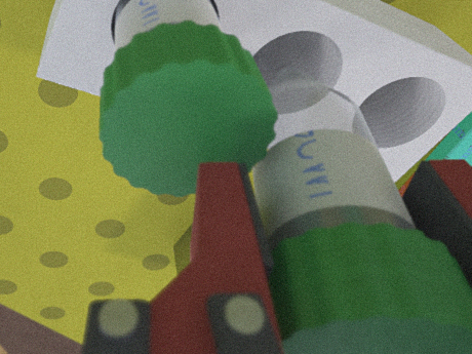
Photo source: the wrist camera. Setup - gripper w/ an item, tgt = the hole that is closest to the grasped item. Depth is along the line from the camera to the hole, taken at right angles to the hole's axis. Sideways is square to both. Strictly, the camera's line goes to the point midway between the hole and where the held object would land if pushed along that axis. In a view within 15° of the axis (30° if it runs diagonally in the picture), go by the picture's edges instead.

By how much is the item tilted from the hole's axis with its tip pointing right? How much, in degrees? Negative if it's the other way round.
8
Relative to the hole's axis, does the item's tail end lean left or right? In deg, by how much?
Left, 8°
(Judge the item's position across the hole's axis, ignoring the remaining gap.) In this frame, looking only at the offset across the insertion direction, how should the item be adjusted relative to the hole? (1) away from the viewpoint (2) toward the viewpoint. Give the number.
1
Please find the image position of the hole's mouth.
[292, 75]
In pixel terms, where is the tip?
[288, 76]
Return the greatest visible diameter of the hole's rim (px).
104 px
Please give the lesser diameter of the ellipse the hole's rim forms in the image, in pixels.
77 px
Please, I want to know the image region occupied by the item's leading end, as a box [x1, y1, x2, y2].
[276, 66, 300, 86]
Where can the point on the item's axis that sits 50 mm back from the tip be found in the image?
[330, 223]
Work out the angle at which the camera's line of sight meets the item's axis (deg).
35°
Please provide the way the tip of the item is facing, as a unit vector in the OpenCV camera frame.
[0.10, -0.61, 0.79]
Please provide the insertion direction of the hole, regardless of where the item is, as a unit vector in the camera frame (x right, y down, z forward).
[-0.06, -0.61, 0.79]
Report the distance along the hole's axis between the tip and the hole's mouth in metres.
0.0023 m
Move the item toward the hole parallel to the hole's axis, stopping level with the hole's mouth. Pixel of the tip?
[285, 72]
